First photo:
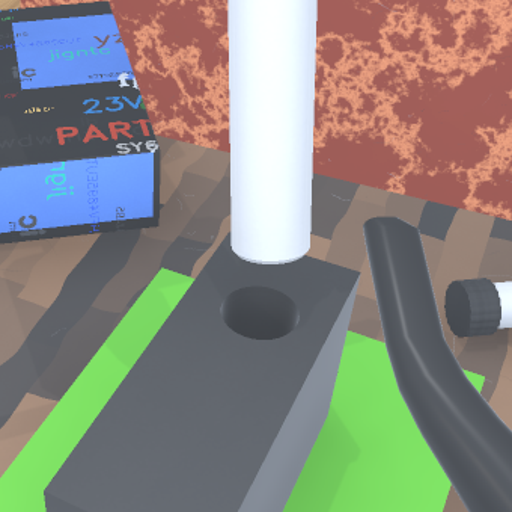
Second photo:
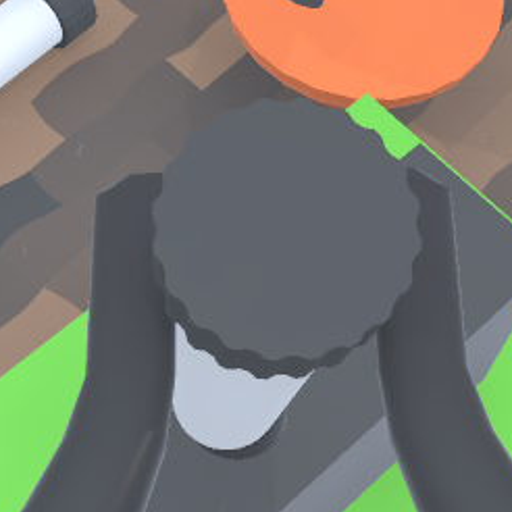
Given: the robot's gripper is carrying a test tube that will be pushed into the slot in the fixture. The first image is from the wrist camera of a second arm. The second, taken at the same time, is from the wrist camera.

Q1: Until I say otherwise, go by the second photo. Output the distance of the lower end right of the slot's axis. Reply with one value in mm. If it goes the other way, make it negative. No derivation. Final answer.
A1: -1.8

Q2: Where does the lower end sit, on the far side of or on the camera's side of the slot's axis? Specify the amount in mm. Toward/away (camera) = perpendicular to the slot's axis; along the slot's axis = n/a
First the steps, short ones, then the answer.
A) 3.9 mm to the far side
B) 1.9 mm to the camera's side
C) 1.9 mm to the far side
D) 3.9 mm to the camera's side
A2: The second photo: lower end at (225, 396), slot at (235, 410)
The first photo: lower end at (270, 250), slot at (259, 312)
Let g be the gap along the axis, d the offset away from the second photo's camera, and s the offset to the right in the second photo
s ≈ -1.8 mm
In the second photo it looks 1.7 mm out along the axis: 0.4 g + 0.92 d + 0.01 s = 1.7
In the first photo it looks 12.7 mm out along the axis: 0.73 g - 0.65 d - 0.22 s = 12.7
Solving: g = 13.3 mm, d = -3.9 mm
Answer: D

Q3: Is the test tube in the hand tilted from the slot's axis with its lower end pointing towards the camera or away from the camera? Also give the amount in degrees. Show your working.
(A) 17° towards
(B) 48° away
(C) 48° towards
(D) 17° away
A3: Lower end at (225, 396)
50 mm back along its center line: (245, 343)
If it were straight, that would be at (260, 220)
The difference has a component of 114.3 px towards the camera
At about 7.86 px/mm, that's 114.3 / 7.86 = 14.5 mm
Its top leans asin(14.5 / 50) = 17° that way, so its lower end points away from the camera
Answer: D

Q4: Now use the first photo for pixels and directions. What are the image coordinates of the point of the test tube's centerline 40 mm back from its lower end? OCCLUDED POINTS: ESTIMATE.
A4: (271, 46)

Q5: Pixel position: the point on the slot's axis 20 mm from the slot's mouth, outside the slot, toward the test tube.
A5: (269, 237)

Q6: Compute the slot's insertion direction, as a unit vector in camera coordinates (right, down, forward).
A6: [0.03, 0.74, 0.68]

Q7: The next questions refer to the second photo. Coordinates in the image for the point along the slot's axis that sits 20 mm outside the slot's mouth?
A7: (247, 355)

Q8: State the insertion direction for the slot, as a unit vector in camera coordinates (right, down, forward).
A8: [-0.11, 0.47, 0.88]

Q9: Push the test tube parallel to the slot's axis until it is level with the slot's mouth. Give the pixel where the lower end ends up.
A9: (219, 431)

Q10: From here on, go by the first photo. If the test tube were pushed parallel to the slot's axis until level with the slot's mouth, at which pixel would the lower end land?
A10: (263, 298)
